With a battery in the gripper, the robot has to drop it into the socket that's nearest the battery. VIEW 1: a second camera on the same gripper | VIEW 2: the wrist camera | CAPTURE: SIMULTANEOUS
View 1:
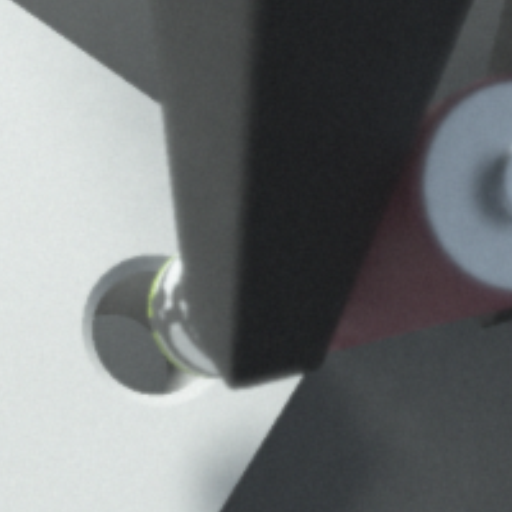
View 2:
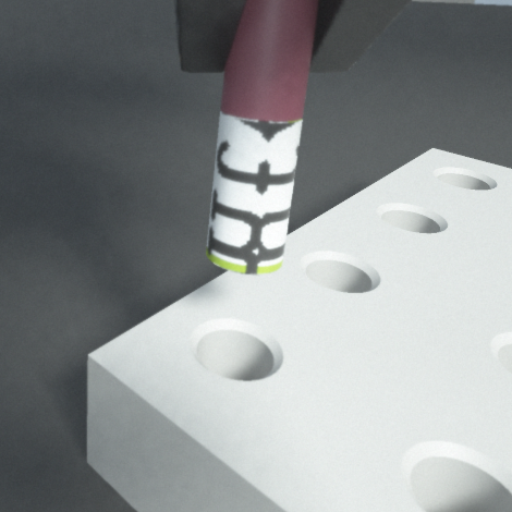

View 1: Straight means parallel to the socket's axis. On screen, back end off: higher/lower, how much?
Lower, 8°
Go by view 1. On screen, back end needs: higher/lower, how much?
Higher, 8°
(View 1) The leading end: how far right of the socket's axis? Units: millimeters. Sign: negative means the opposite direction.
0
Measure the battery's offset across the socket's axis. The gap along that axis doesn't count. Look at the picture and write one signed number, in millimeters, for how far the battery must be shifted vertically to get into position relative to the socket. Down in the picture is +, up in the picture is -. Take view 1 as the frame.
-2 mm
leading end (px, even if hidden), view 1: (212, 311)
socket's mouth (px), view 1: (157, 329)
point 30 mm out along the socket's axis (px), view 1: (286, 214)
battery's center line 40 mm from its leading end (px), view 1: (476, 204)
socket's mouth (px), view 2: (235, 347)
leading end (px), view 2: (243, 259)
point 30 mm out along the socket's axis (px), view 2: (259, 158)
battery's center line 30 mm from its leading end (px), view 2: (269, 44)
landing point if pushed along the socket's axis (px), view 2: (233, 338)
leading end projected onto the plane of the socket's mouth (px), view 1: (162, 353)
